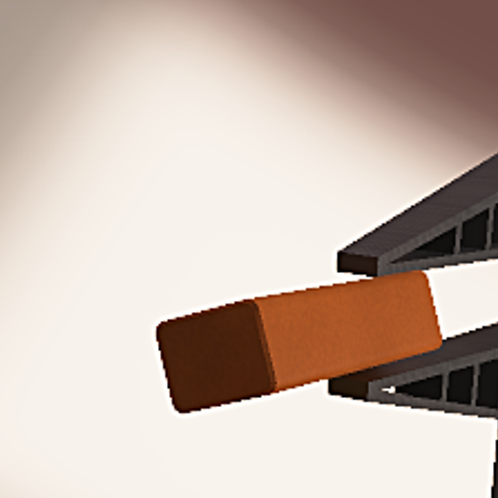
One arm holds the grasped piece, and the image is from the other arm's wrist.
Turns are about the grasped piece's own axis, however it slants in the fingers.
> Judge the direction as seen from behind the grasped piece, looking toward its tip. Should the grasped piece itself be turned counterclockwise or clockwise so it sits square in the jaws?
counterclockwise

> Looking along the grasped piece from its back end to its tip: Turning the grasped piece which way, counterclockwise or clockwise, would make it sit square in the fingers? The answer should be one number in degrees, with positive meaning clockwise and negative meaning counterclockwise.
-20
